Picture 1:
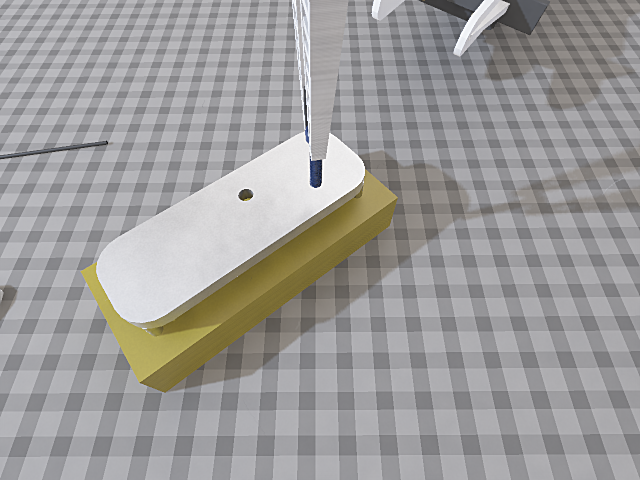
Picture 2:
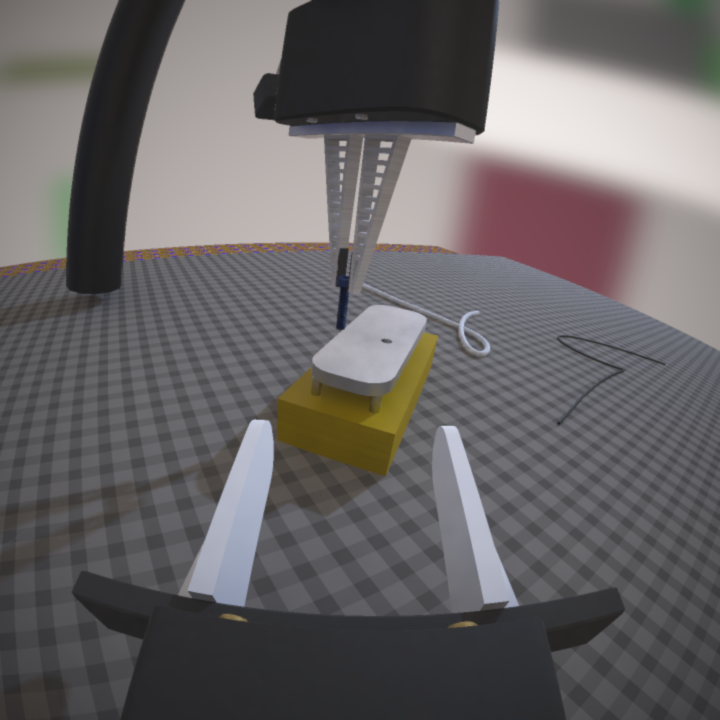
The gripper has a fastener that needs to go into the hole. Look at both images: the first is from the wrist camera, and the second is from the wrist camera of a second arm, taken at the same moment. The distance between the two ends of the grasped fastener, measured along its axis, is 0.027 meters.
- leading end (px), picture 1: (315, 183)
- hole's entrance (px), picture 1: (245, 194)
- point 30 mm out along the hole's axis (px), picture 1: (230, 143)
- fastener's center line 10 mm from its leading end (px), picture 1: (316, 165)
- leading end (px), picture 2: (340, 328)
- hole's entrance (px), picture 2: (386, 341)
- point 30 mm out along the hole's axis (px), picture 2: (394, 289)
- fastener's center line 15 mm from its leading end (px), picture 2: (343, 301)
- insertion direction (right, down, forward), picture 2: [-0.12, 0.90, 0.43]
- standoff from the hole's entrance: 10 mm
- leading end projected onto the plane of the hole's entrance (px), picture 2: (338, 345)
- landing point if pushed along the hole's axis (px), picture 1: (316, 198)

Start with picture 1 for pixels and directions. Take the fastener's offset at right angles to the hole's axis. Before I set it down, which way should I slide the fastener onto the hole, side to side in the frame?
Left

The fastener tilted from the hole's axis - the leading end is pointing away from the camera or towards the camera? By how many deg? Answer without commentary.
1° towards

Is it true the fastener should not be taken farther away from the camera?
No

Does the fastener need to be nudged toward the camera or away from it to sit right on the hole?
Away from it
